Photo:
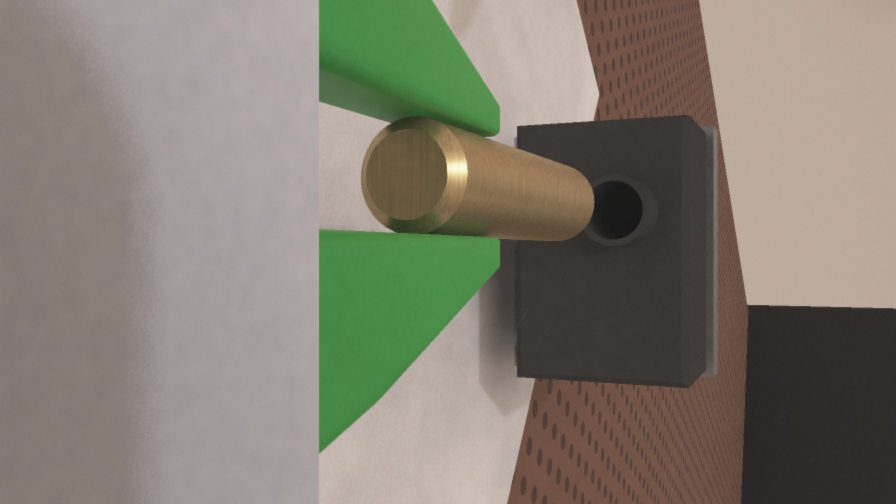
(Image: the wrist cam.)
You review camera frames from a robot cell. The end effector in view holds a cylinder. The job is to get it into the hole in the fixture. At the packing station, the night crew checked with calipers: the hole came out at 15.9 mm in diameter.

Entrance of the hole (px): [612, 209]
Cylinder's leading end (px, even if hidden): [559, 203]
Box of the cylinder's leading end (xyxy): [532, 175, 587, 231]
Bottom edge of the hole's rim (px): [612, 239]
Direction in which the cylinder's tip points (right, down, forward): [0.40, 0.00, 0.91]
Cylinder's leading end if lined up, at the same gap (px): [544, 195]
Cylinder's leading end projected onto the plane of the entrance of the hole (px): [624, 215]
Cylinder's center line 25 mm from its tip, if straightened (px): [518, 195]

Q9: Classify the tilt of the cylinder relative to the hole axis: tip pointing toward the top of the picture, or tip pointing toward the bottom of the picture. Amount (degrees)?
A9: 0°

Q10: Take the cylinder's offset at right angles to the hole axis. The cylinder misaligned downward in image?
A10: Yes

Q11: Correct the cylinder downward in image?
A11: No
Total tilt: 0°
